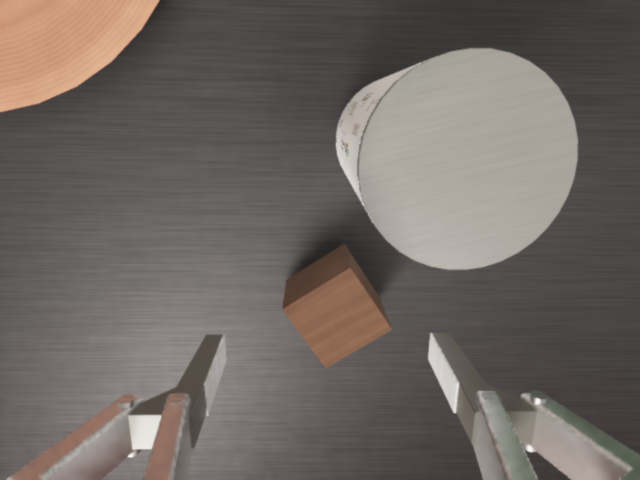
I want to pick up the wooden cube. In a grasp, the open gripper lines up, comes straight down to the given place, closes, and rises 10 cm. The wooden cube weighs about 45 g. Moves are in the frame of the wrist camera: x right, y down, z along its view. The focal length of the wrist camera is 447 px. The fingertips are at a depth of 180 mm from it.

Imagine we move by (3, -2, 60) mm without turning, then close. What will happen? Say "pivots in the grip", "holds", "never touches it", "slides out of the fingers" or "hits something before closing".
holds

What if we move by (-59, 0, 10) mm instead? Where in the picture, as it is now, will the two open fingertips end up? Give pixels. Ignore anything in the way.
(91, 342) and (286, 340)

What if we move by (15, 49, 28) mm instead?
(270, 438) and (446, 436)

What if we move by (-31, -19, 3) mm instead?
(150, 300) and (352, 299)

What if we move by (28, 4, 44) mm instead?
(299, 334) and (462, 333)

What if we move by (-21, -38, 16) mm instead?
(186, 250) and (373, 250)

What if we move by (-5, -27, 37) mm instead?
(231, 272) and (400, 271)

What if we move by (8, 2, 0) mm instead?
(246, 352) and (450, 350)

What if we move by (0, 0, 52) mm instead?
(246, 323) and (404, 322)
